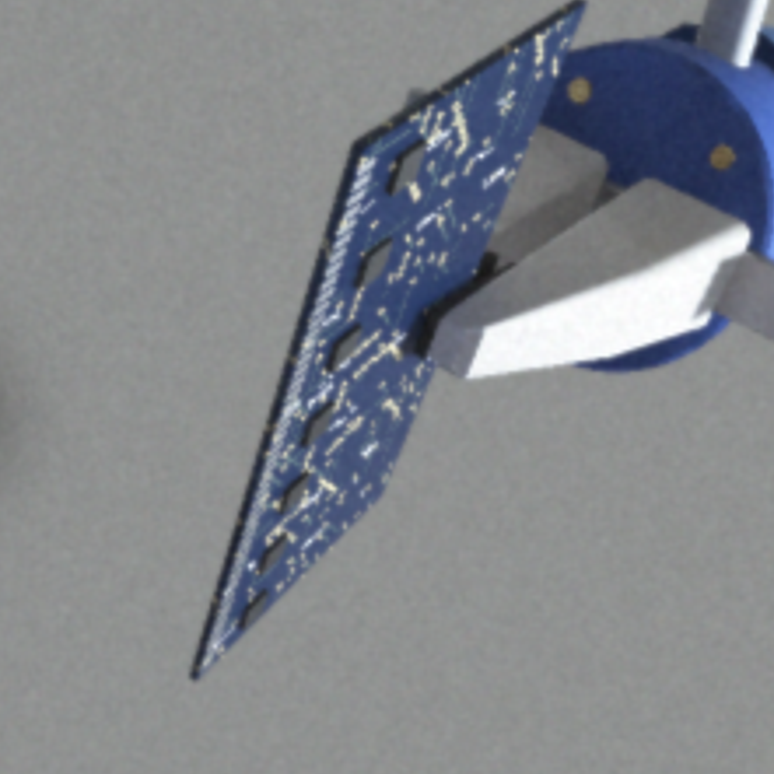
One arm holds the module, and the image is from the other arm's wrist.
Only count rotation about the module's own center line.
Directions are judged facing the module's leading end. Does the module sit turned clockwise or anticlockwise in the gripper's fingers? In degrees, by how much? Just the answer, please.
clockwise, 5°
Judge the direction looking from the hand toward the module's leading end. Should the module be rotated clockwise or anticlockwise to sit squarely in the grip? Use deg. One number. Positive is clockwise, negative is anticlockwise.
5
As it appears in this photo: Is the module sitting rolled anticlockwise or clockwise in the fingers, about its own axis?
clockwise
